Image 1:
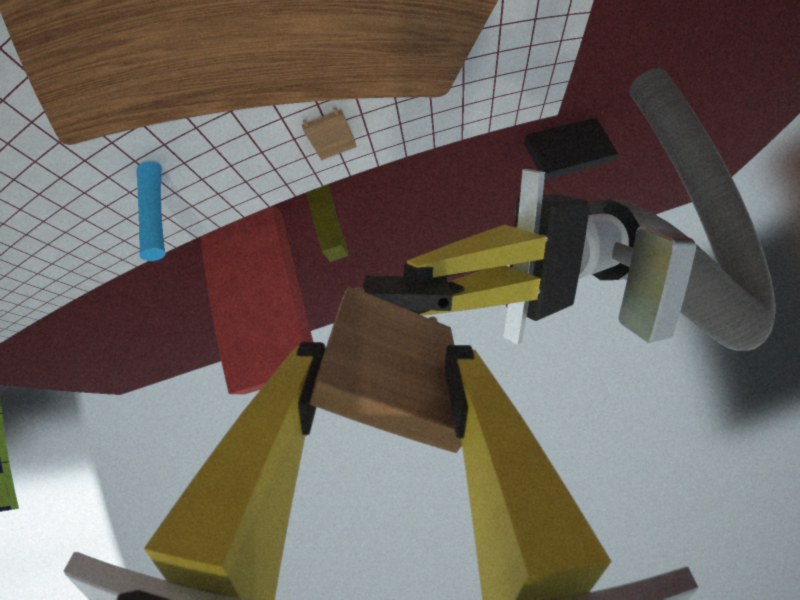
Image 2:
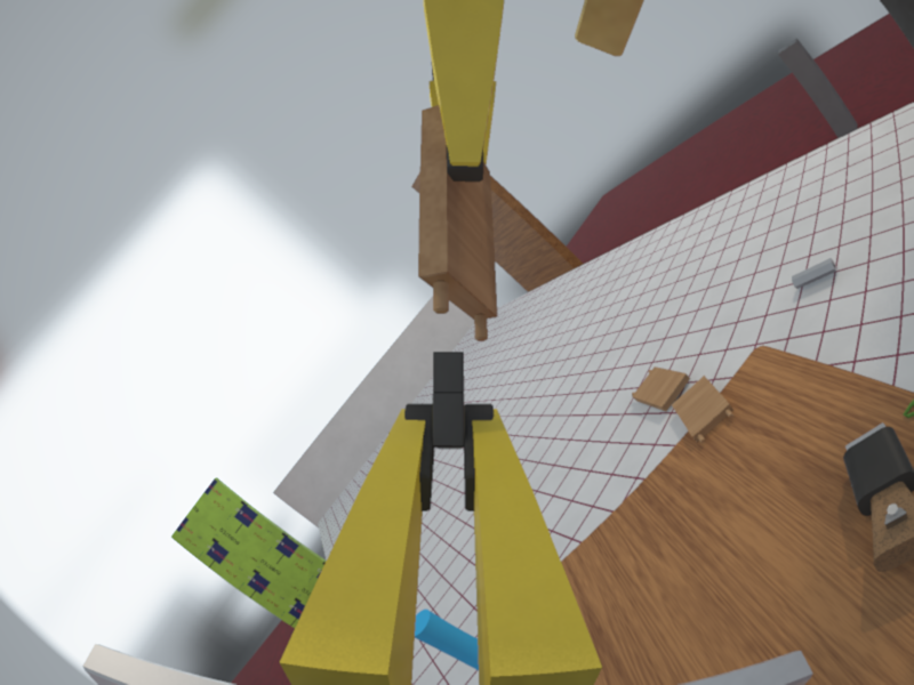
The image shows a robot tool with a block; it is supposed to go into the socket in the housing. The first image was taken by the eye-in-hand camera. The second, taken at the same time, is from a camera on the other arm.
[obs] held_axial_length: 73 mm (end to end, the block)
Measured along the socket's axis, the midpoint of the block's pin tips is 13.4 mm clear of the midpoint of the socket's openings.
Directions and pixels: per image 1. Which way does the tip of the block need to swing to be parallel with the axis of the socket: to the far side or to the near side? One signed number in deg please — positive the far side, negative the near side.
0.9
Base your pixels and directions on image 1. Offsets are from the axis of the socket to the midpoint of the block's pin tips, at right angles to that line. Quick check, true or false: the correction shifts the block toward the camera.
False
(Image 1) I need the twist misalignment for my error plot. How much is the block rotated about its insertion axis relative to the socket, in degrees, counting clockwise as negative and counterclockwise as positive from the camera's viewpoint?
-22.5°
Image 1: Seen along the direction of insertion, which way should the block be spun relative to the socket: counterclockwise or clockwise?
It should be spun counterclockwise.
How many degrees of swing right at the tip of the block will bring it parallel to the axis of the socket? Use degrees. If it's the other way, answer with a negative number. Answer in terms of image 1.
-1.1
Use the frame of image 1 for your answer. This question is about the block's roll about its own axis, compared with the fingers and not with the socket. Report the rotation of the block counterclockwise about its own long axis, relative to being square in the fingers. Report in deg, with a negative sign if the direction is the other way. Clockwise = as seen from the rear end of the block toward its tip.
-22.5
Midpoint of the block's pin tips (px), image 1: (396, 306)
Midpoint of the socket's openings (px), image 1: (406, 302)
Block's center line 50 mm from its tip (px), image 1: (393, 373)
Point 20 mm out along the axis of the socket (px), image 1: (407, 322)
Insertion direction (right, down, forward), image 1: [-0.01, -0.40, 0.92]
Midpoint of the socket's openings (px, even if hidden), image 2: (449, 366)
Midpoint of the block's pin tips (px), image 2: (463, 327)
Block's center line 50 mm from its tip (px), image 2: (460, 191)
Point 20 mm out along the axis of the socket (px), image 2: (450, 302)
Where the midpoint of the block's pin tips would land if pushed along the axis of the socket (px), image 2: (463, 369)
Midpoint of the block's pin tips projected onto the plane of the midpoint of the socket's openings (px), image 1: (396, 293)
